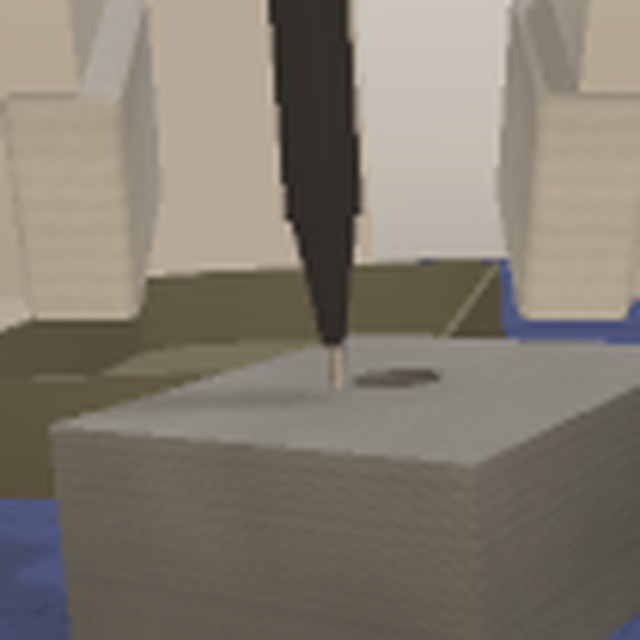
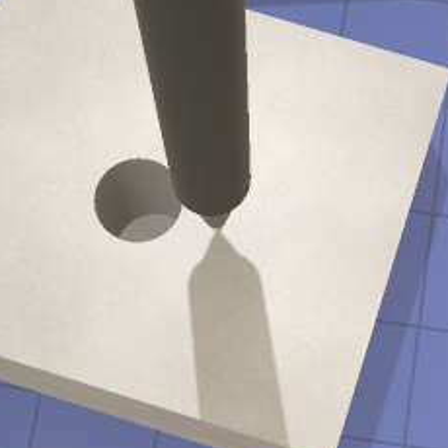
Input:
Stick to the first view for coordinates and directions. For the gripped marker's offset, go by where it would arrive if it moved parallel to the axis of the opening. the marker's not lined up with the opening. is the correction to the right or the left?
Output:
to the right
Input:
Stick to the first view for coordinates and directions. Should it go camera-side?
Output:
No.
